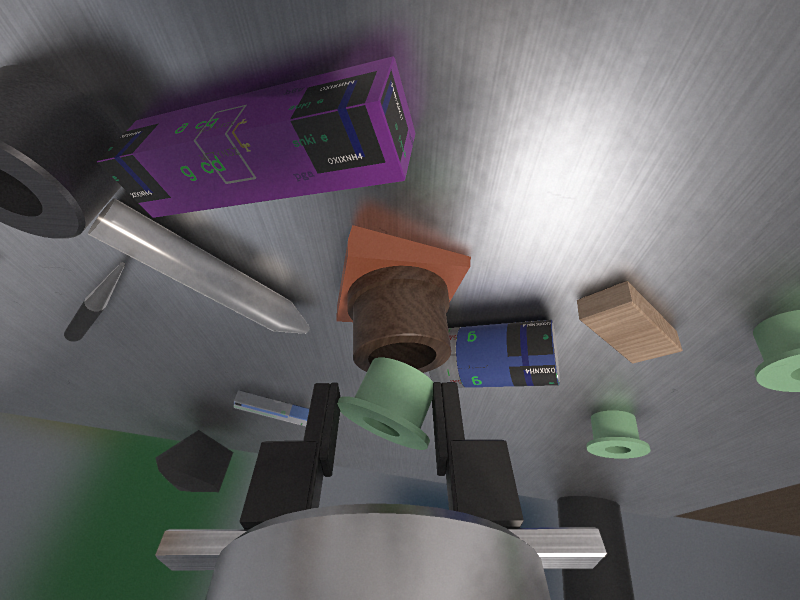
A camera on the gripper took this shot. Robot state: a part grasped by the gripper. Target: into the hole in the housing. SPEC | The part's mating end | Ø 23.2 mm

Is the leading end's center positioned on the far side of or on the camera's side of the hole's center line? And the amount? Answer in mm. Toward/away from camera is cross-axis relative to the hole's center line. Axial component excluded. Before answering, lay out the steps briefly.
Leading end at (403, 376), hole at (402, 357)
Gap along the axis ≈ 6.6 mm
Pushed straight in, it lands at (402, 357)
Its miss has a component of 0.0 px towards the camera
Scale that way ≈ 1.23 px/mm
Offset = 0.0 / 1.23 = 0.0 mm
Answer: 0.0 mm

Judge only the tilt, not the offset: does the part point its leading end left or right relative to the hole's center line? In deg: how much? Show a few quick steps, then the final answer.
Leading end at (403, 376)
10 mm back along its center line: (391, 403)
If it were straight, that would be at (405, 405)
The difference has a component of 14.2 px left
At about 3.11 px/mm, that's 14.2 / 3.11 = 4.6 mm
Its rear end leans asin(4.6 / 10) = 27° that way, so its leading end points right
Answer: Right, 27°
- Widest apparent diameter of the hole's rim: 68 px
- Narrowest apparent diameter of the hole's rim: 29 px
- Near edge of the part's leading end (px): (402, 362)
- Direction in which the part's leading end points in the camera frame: [0.40, -0.79, 0.47]
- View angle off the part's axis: 71°
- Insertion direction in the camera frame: [-0.06, -0.84, 0.54]
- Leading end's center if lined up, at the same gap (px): (403, 376)
